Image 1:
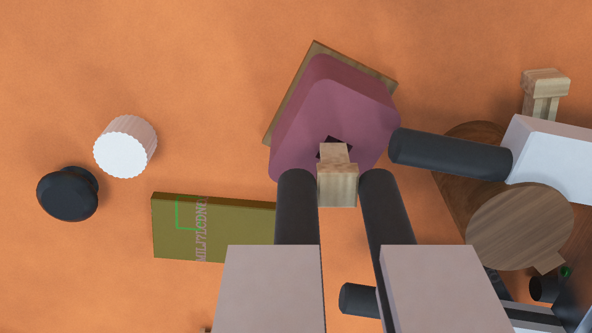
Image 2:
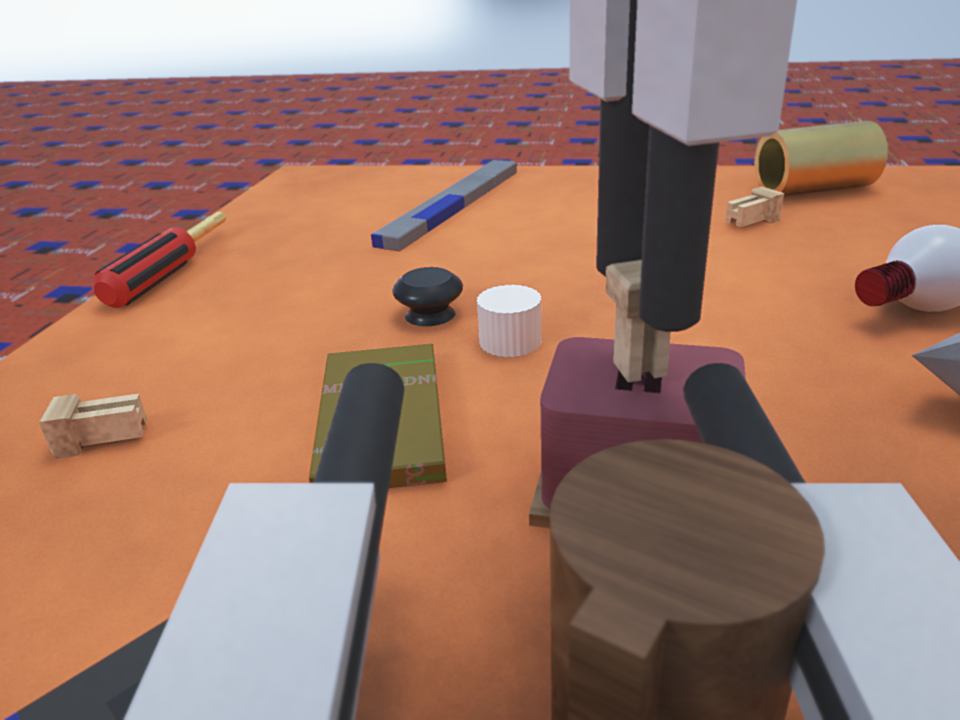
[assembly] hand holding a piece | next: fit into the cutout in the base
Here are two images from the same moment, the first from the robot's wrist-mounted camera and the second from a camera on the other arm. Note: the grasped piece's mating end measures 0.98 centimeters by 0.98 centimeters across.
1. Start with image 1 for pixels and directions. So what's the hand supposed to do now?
Turn the piece 26 deg clockwise, as seen from its back end. Move the piece 0.7 mm right. Then push it straight in.
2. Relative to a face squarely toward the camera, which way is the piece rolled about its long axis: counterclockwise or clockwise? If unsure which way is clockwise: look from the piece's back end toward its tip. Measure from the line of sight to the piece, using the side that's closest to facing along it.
clockwise
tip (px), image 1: (332,154)
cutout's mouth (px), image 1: (333,151)
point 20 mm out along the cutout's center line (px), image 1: (337,179)
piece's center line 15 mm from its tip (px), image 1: (335,174)
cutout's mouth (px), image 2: (639,379)
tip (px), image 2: (639,368)
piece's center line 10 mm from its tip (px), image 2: (642,332)
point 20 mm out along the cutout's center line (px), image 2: (643,306)
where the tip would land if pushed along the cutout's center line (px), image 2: (639,378)
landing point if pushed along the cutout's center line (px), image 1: (332,150)
